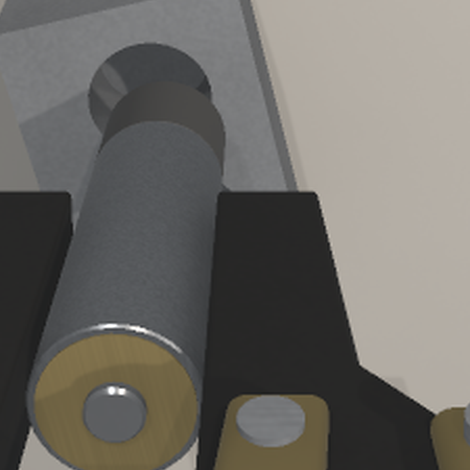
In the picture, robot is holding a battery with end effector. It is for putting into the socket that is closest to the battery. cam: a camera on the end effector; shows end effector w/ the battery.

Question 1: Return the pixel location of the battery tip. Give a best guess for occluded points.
(165, 135)
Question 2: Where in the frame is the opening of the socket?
(150, 100)
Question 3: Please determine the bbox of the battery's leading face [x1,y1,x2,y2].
[106, 80, 225, 190]
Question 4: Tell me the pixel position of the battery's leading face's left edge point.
(106, 130)
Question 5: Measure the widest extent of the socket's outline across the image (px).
124 px
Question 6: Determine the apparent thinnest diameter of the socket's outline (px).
111 px
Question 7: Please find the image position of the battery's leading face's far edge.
(160, 189)
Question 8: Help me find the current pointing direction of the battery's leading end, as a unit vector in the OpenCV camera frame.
[0.00, -0.25, 0.97]
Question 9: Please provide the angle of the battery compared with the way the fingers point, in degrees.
0°
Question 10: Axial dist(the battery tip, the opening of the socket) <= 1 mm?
no
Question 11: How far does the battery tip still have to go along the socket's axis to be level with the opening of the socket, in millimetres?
9 mm
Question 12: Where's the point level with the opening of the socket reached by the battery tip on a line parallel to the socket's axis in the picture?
(168, 103)
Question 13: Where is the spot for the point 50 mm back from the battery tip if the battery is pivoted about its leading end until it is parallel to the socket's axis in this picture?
(143, 437)
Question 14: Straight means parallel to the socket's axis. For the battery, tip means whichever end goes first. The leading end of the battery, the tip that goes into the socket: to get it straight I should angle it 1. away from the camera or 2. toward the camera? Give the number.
2
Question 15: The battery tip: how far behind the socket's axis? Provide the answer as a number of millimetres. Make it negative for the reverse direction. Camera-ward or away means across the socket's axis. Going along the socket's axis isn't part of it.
0
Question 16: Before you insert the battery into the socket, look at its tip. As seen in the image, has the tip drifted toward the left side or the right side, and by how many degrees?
The right side, 3 degrees
